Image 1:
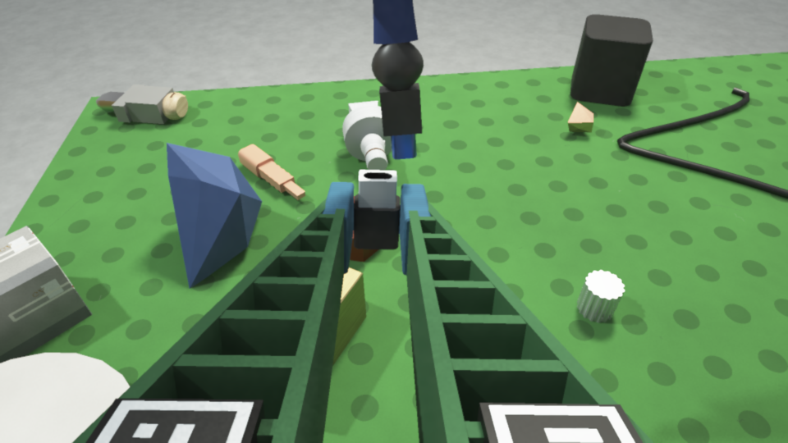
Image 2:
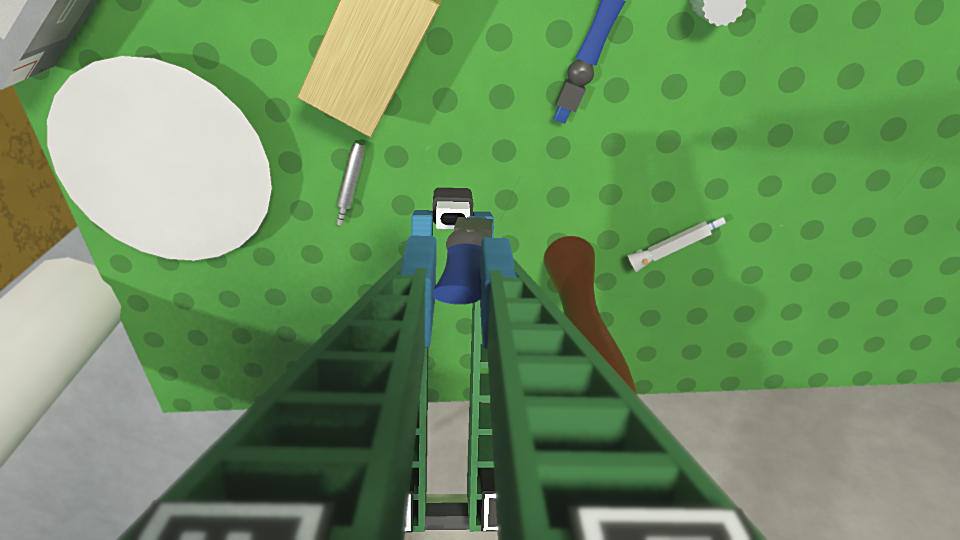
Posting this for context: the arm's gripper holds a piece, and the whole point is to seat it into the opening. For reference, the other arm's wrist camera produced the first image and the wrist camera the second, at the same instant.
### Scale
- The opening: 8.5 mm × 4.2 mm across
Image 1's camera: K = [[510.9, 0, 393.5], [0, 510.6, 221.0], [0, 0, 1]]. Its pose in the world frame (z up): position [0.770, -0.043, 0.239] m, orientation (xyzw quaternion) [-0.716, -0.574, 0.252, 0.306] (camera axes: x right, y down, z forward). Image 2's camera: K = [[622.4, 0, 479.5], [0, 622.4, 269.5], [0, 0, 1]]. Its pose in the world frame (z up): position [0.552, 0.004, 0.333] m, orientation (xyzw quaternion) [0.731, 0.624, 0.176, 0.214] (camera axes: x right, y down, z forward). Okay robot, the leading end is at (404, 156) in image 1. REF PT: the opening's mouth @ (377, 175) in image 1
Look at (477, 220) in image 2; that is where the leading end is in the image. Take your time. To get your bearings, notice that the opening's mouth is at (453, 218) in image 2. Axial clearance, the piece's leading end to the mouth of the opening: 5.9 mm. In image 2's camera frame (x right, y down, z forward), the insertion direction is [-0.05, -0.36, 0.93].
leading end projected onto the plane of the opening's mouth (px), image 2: (476, 215)
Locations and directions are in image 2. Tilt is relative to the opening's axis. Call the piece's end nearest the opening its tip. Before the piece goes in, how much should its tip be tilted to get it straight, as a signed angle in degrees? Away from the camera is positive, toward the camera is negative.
-2°
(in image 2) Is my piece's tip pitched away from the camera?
Yes.
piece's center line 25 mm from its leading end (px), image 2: (470, 242)
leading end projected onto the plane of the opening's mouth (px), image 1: (403, 174)
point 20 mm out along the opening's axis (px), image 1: (379, 112)
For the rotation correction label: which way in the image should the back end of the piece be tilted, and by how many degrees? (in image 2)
Right, 7°
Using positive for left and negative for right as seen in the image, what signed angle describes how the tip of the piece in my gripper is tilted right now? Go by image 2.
-7°
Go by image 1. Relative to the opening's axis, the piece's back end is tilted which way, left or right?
left
